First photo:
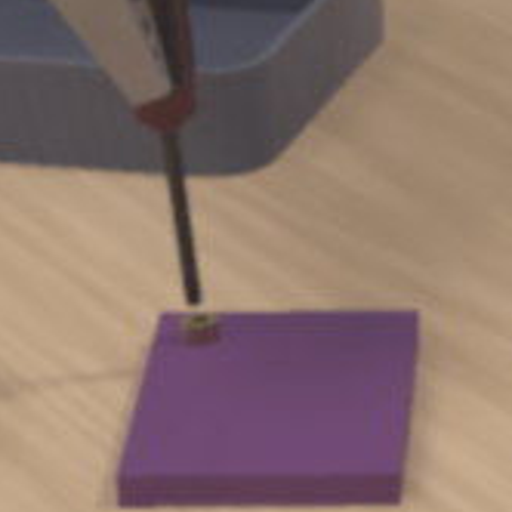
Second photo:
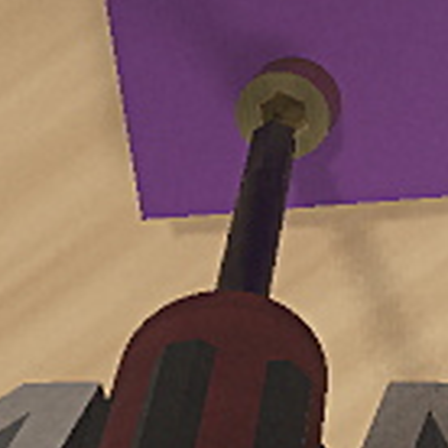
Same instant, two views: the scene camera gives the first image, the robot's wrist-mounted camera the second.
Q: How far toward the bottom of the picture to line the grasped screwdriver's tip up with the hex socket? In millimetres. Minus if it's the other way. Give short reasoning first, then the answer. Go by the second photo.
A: Tip at (274, 138), hex socket at (282, 116)
Gap along the axis ≈ 2.9 mm
Pushed straight in, it lands at (284, 126)
Its miss has a component of 10.0 px toward the bottom of the picture
Scale that way ≈ 12.95 px/mm
Offset = 10.0 / 12.95 = 0.8 mm
So: -0.8
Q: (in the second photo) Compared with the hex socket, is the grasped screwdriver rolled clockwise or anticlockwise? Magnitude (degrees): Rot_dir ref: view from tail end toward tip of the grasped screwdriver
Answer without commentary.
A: Clockwise, 3°
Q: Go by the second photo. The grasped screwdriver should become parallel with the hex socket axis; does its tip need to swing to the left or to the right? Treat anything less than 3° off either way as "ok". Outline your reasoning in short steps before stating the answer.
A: Tip at (274, 138)
30 mm back along its center line: (237, 315)
If it were straight, that would be at (148, 300)
The difference has a component of 85.3 px to the right
At about 17.42 px/mm, that's 85.3 / 17.42 = 4.9 mm
Its tail end leans asin(4.9 / 30) = 9° that way, so its tip points to the left
So: Right
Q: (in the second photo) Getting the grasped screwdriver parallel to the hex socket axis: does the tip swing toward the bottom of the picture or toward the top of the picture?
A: Down
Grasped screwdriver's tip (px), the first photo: (194, 303)
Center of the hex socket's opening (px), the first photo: (199, 318)
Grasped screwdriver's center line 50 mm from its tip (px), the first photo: (157, 50)
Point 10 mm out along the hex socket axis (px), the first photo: (196, 266)
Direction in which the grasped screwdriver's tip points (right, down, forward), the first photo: [0.09, 0.80, 0.60]
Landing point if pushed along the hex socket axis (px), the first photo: (195, 319)
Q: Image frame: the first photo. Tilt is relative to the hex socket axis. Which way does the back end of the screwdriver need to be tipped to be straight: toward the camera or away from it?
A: The back end needs to be tipped away from the camera.
